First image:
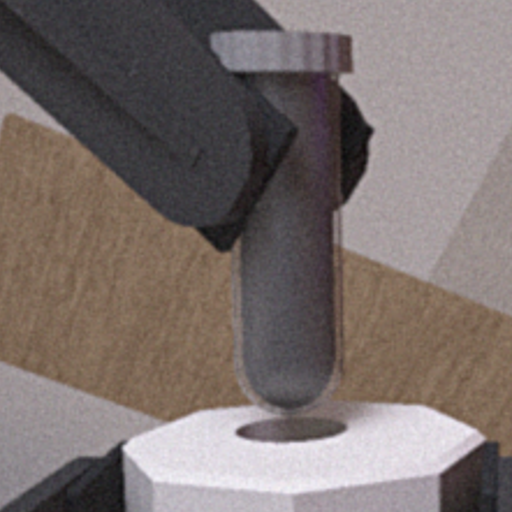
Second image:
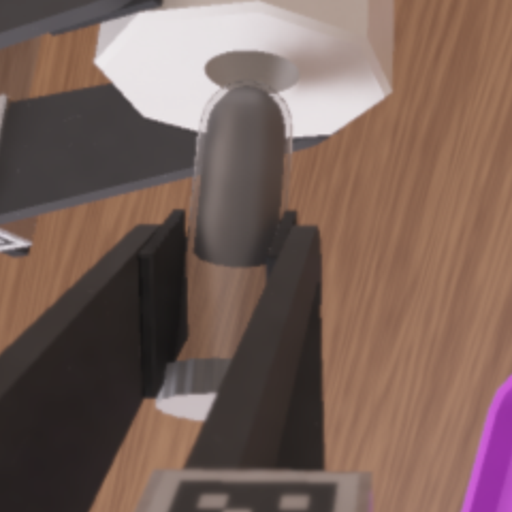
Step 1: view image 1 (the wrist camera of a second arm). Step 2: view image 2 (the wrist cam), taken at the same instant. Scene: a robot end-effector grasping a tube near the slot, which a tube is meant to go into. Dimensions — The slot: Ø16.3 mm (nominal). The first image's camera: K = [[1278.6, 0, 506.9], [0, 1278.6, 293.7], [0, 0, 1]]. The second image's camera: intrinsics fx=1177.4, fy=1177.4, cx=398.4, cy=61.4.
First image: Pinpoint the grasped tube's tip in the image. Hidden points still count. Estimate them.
(290, 413)

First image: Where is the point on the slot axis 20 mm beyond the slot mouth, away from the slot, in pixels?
(288, 292)

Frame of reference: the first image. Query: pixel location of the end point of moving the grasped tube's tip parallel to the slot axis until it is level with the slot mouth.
(291, 429)

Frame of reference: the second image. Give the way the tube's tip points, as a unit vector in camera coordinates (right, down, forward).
[0.02, -0.88, 0.48]

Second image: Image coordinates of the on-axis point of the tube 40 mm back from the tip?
(230, 318)

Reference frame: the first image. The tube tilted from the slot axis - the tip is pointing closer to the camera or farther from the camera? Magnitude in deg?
farther, 0.2°

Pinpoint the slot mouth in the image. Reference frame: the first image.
(291, 429)

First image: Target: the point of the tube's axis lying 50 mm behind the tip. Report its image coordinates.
(282, 62)

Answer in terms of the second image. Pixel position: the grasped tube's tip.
(249, 86)

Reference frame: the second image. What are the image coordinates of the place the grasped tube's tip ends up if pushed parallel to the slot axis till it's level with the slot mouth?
(251, 73)

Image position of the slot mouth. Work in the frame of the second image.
(252, 73)
